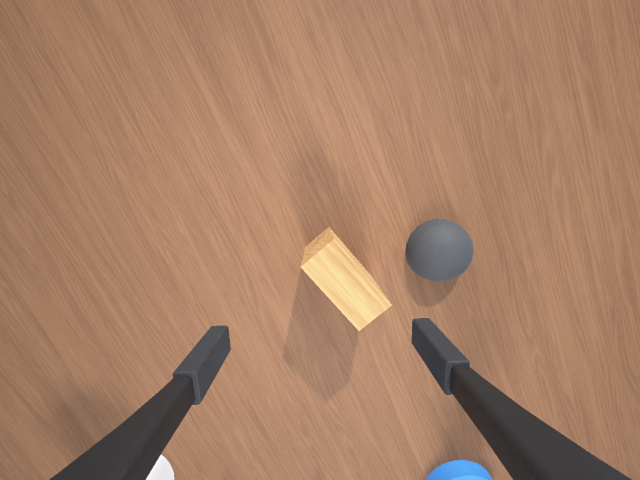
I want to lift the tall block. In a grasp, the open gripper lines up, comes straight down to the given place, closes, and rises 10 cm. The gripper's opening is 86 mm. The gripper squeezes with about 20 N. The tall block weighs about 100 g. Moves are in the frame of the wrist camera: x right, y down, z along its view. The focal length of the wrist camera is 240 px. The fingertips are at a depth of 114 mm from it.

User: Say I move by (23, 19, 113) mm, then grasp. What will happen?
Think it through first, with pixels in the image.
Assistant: Open fingertips: (299, 309) and (390, 305)
Their height above the table: 35 mm
Way in: clear.
The fingers overlap it by 39 mm from their tips.
They meet a corner or a slope.
That's too steep for friction to hold.
Answer: It slips out as the fingers close.

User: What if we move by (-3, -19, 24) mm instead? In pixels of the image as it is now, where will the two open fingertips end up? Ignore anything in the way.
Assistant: (241, 287) and (390, 282)

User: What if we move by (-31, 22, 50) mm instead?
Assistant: (212, 339) and (338, 334)
